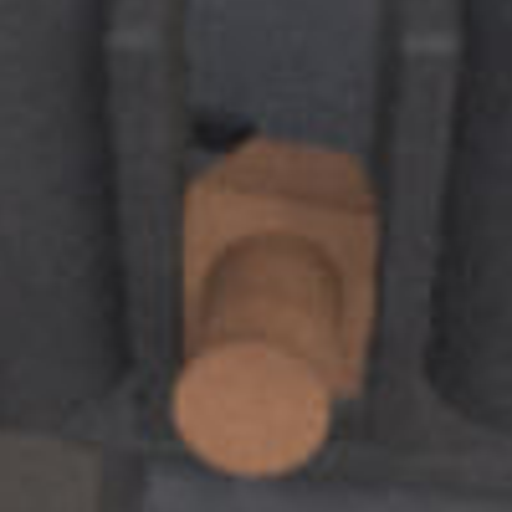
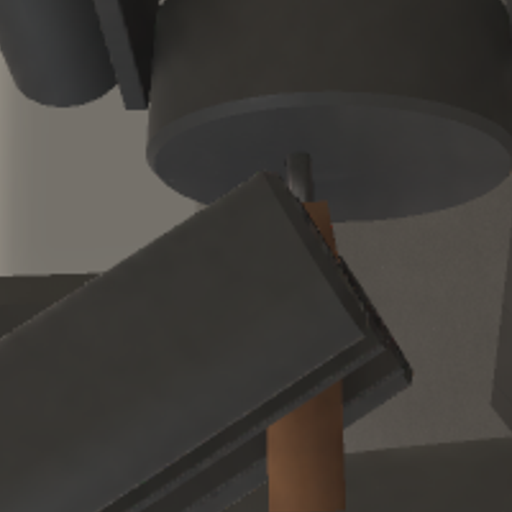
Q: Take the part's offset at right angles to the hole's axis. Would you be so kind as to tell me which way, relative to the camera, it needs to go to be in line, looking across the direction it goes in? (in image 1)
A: Toward the camera
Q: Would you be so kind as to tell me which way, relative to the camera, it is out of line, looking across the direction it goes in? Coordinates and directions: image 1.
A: Away from the camera
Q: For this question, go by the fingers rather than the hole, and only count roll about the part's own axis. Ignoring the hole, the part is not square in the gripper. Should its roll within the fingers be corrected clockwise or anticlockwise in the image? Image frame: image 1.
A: Anticlockwise
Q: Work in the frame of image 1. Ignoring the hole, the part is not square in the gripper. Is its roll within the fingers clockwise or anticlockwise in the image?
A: Clockwise
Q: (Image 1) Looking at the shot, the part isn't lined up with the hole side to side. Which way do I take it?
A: Left
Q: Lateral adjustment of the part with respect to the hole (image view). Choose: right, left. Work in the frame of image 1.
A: Left
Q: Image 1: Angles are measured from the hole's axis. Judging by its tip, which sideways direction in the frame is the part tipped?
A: Right
